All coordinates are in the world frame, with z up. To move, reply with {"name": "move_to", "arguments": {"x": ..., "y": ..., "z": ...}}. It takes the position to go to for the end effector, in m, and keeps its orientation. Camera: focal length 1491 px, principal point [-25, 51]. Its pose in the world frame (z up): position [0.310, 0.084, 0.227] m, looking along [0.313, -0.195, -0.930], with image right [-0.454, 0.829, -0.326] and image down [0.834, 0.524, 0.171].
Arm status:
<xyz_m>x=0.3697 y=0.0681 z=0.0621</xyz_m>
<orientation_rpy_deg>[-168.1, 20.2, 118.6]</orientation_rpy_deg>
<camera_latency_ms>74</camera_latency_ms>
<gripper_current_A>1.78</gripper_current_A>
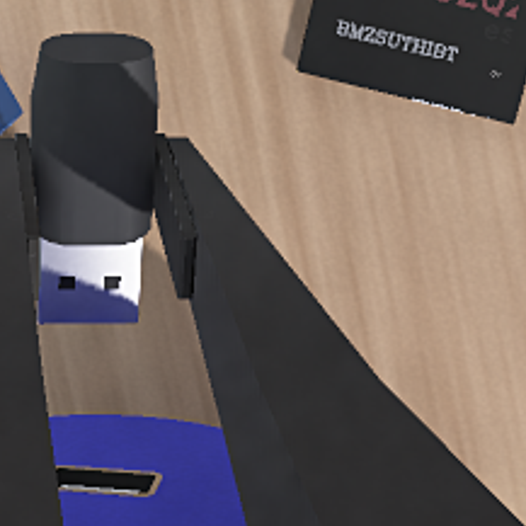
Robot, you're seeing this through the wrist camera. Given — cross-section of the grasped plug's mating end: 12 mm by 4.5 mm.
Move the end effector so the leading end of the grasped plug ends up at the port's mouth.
{"name": "move_to", "arguments": {"x": 0.3868, "y": 0.0800, "z": 0.0626}}
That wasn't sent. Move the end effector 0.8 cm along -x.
{"name": "move_to", "arguments": {"x": 0.3617, "y": 0.0681, "z": 0.0621}}
